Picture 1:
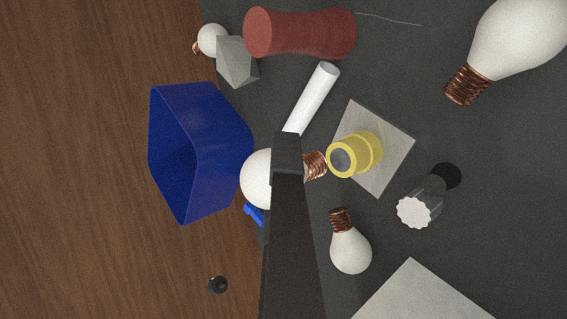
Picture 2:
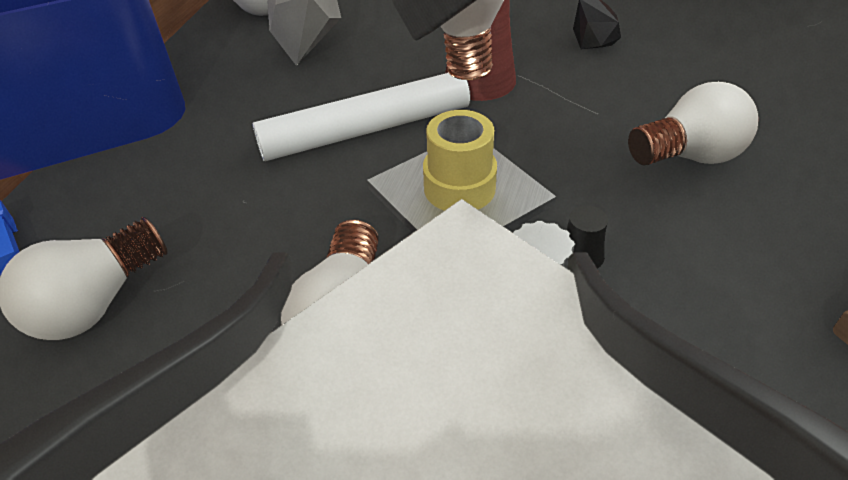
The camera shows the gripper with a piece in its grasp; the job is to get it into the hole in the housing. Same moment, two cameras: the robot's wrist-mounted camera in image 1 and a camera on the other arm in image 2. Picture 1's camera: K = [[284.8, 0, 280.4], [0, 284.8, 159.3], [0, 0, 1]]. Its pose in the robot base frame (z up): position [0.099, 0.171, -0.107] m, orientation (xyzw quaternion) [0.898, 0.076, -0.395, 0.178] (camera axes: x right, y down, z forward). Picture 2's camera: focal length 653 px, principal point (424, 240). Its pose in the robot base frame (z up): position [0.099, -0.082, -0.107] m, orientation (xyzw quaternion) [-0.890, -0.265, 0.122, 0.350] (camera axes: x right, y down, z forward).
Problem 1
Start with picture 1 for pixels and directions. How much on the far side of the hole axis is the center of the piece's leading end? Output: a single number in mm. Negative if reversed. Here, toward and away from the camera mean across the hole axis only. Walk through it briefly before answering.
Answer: Picture 1: leading end at (318, 163), hole at (340, 160)
Picture 2: leading end at (469, 69), hole at (460, 129)
Let g be the gap along the axis, d the offset away from picture 1's camera, and s the offset downward in picture 1
s ≈ -3.6 mm
In picture 1 it looks 12.9 mm out along the axis: 0.65 g + 0.76 d + 0.01 s = 12.9
In picture 2 it looks 3.3 mm across the axis (right is positive): -1.0 d + 0.06 s = 3.3
Solving: g = 24.0 mm, d = -3.5 mm
=> -3.5
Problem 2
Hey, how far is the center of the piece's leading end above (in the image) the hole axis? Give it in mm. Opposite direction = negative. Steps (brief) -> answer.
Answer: Leading end at (318, 163), hole at (340, 160)
Gap along the axis ≈ 24.1 mm
Pushed straight in, it lands at (341, 153)
Its miss has a component of 5.2 px toward the top of the picture
Scale that way ≈ 1.44 px/mm
Offset = 5.2 / 1.44 = 3.6 mm
=> 3.6
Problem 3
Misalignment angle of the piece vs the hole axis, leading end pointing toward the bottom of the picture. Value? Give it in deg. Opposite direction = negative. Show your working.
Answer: Leading end at (318, 163)
50 mm back along its center line: (252, 184)
If it were straight, that would be at (257, 188)
The difference has a component of 5.6 px toward the top of the picture
At about 1.87 px/mm, that's 5.6 / 1.87 = 3.0 mm
Its back end leans asin(3.0 / 50) = 3° that way, so its leading end points toward the bottom of the picture
=> 3
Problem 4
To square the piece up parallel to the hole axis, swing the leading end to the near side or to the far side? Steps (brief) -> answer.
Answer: If it were straight, the piece would be seen about 44° from end-on
It's seen about 49° from end-on
Its back end leans 49 - 44 = 5° to the far side, so its leading end points to the near side
=> far side
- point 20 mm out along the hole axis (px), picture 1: (321, 168)
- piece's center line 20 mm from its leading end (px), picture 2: (466, 17)
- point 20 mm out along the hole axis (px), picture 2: (460, 84)
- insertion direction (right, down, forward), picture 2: [0.03, 0.69, 0.72]
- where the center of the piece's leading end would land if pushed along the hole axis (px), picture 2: (468, 123)
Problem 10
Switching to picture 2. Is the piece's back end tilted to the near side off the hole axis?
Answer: no
